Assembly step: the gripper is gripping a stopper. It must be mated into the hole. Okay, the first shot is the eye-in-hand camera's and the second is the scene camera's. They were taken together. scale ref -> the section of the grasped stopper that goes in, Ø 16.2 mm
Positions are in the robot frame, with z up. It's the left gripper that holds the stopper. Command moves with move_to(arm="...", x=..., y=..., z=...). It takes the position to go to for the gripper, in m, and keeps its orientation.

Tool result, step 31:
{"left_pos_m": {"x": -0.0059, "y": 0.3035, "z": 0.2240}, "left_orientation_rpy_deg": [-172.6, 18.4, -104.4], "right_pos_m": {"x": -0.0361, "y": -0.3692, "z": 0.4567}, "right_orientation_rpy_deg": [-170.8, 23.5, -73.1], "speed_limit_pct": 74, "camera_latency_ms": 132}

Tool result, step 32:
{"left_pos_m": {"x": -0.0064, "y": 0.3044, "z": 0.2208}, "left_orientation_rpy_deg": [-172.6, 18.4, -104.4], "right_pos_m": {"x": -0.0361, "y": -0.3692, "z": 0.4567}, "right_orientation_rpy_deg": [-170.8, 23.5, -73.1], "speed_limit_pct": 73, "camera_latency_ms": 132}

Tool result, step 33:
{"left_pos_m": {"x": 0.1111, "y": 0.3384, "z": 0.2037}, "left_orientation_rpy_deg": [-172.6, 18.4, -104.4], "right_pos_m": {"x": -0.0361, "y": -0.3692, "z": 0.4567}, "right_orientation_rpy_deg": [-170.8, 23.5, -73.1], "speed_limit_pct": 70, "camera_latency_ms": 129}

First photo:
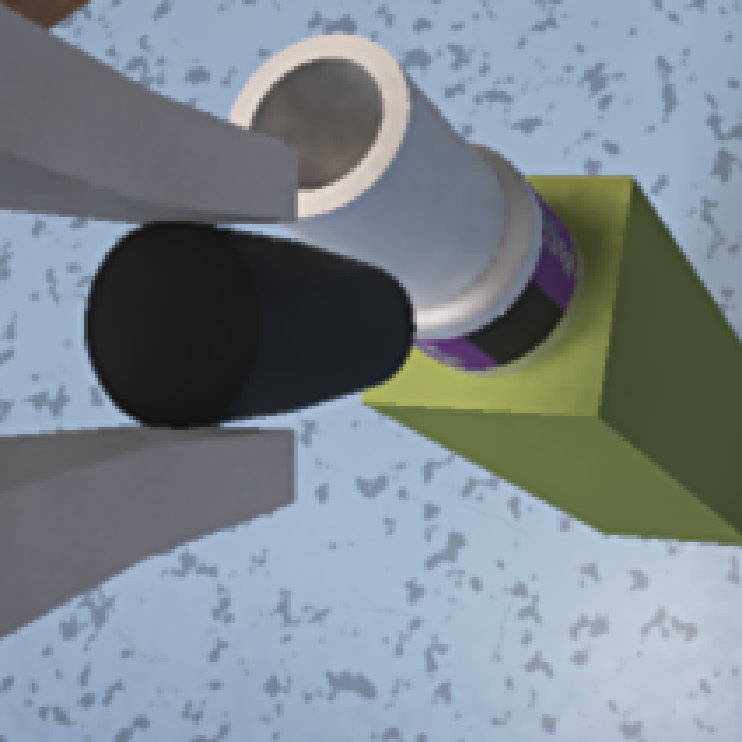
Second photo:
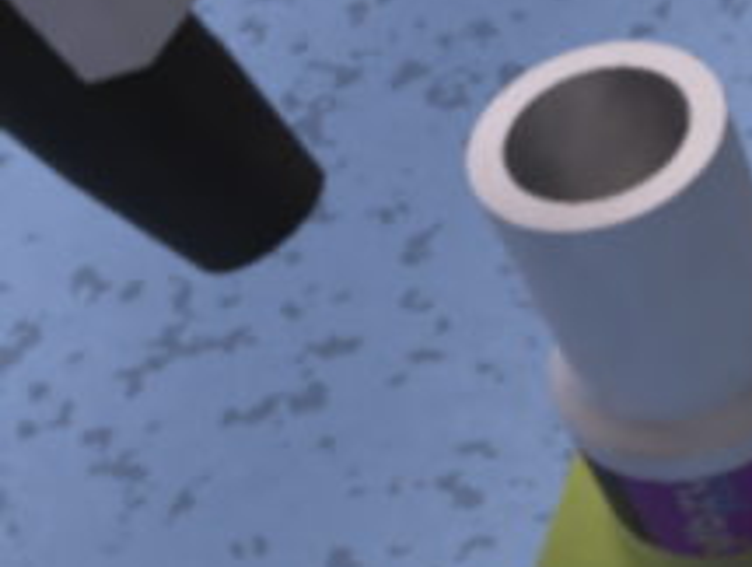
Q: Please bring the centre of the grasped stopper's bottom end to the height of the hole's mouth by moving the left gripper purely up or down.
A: move_to(arm="left", x=0.1111, y=0.3384, z=0.2003)
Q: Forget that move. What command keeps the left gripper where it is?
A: move_to(arm="left", x=0.1111, y=0.3384, z=0.2037)
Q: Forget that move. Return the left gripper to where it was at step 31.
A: move_to(arm="left", x=-0.0059, y=0.3035, z=0.2240)
